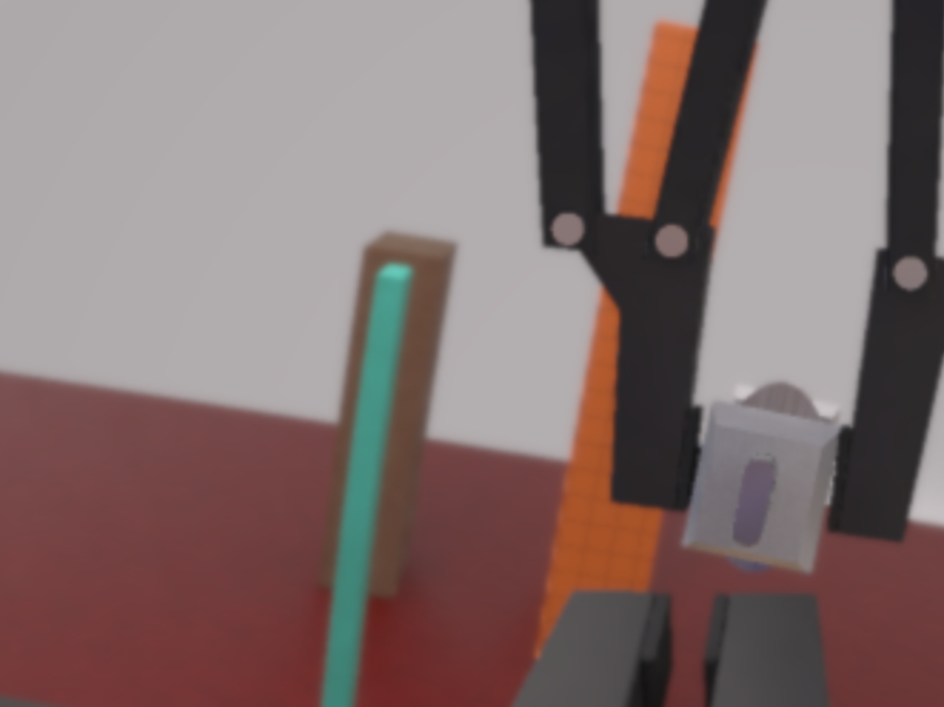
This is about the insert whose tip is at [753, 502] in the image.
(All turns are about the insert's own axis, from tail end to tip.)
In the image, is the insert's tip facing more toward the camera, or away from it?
toward

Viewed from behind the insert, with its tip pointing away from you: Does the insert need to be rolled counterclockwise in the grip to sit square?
no

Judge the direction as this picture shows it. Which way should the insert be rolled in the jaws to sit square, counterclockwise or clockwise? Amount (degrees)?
counterclockwise, 4 deg
